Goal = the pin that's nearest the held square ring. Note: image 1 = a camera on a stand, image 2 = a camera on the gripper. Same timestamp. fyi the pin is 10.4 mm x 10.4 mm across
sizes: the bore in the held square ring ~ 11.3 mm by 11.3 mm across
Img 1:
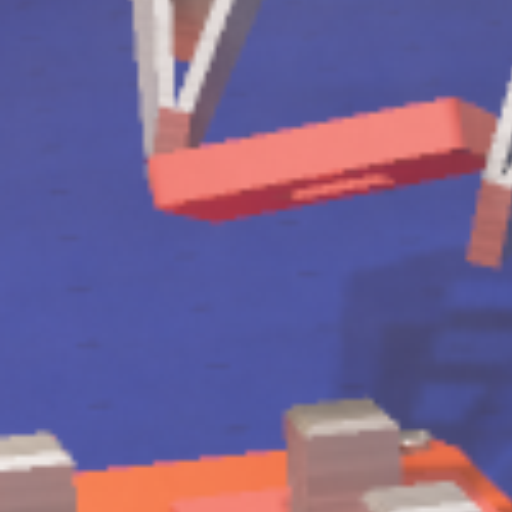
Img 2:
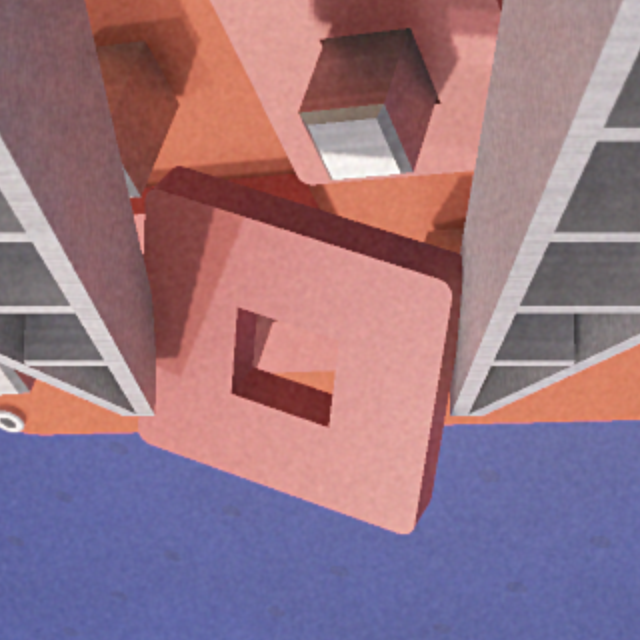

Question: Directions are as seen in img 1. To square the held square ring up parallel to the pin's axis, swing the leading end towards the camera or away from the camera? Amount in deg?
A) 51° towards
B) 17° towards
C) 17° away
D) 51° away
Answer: C
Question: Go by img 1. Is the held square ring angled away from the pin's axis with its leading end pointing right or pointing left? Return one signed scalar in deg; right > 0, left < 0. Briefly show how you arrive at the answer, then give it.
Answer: Leading end at (334, 187)
10 mm back along its center line: (317, 94)
If it were straight, that would be at (329, 94)
The difference has a component of 12.1 px left
At about 9.48 px/mm, that's 12.1 / 9.48 = 1.3 mm
Its tail end leans asin(1.3 / 10) = 7° that way, so its leading end points right
So: 7
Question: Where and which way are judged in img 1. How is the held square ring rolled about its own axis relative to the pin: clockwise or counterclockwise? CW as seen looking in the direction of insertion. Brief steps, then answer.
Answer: Across its leading end, its midline runs from (184, 217) to (486, 158)
Matched to the pin, that would run from (183, 212) to (483, 163)
So it's rolled about 21° clockwise
So: Clockwise
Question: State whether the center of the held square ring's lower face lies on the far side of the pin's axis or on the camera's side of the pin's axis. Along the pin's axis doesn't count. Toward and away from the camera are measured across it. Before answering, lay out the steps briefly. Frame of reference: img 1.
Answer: Img 1: leading end at (334, 187), pin at (340, 410)
Img 2: leading end at (305, 340), pin at (354, 149)
Let g be the gap along the axis, d the offset away from img 1's camera, and s the offset to the right in img 1
s ≈ 0.5 mm
In img 1 it looks 23.6 mm out along the axis: 0.97 g + 0.26 d = 23.6
In img 2 it looks 20.3 mm out along the axis: 0.73 g - 0.64 d - 0.24 s = 20.3
Solving: g = 25.2 mm, d = -3.2 mm
So: Camera's side
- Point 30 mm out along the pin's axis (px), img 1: (327, 137)
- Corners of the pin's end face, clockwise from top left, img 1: (294, 405), (369, 397), (387, 416), (312, 424)
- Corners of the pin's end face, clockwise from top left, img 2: (307, 125), (376, 118), (400, 173), (332, 179)
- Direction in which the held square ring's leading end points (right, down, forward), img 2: [0.40, -0.58, 0.71]
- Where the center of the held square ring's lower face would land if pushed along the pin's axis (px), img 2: (361, 170)
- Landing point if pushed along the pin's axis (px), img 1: (345, 418)
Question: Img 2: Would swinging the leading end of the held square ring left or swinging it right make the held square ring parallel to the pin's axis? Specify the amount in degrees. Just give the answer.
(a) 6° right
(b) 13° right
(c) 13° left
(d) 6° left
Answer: c
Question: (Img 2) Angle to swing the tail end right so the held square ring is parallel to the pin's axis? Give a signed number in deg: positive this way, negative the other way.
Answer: 13
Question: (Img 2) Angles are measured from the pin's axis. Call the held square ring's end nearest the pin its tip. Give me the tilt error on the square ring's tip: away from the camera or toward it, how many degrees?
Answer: Away from the camera, 13°
